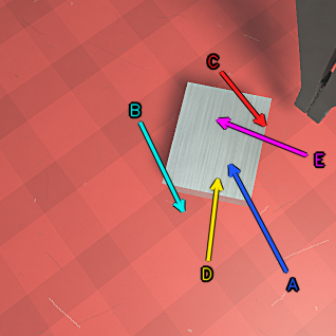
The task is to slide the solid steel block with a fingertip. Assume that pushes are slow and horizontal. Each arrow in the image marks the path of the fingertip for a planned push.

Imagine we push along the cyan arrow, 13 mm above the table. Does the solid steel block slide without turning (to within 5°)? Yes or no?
No
